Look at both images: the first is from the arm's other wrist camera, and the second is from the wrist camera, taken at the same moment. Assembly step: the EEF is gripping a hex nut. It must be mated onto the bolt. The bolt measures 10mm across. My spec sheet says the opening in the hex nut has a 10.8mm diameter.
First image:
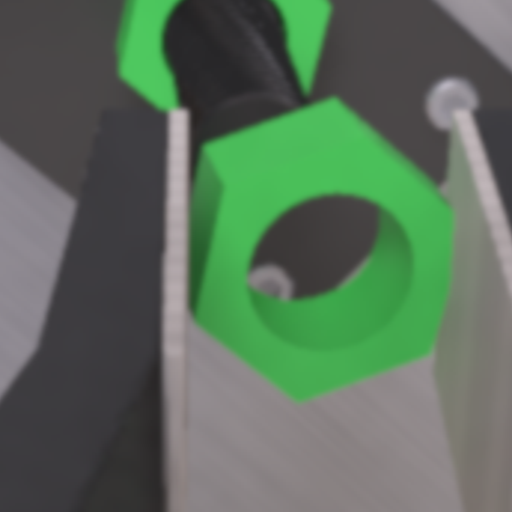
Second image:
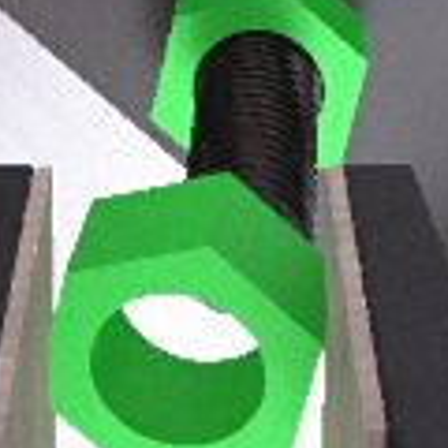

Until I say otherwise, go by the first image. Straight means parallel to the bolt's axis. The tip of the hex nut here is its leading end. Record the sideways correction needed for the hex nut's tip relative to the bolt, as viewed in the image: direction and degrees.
Right, 6°

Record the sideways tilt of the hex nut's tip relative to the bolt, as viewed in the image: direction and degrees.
Left, 6°

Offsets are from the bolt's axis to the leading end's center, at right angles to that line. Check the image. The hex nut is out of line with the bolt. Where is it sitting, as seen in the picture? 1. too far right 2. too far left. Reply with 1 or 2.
1

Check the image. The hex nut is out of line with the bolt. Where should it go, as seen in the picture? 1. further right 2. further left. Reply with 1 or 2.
2

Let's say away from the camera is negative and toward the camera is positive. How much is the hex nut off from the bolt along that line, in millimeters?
-2.6 mm

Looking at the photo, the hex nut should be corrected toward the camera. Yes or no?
Yes

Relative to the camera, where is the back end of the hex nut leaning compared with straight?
Toward the camera

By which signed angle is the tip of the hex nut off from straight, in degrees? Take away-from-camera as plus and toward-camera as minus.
+2°

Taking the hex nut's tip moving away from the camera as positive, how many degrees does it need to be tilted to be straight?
-2°
